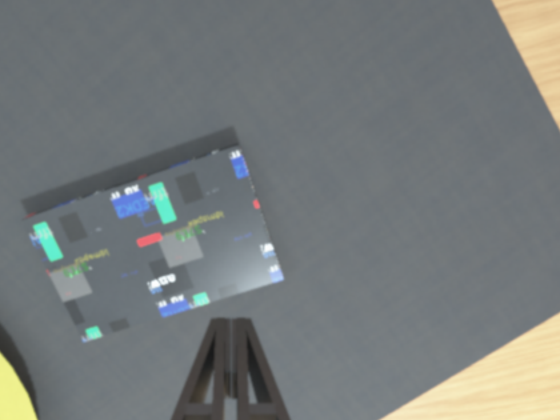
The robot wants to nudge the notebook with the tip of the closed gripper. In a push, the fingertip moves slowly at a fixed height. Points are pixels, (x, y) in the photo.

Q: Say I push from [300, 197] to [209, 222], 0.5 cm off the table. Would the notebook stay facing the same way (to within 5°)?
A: Yes.
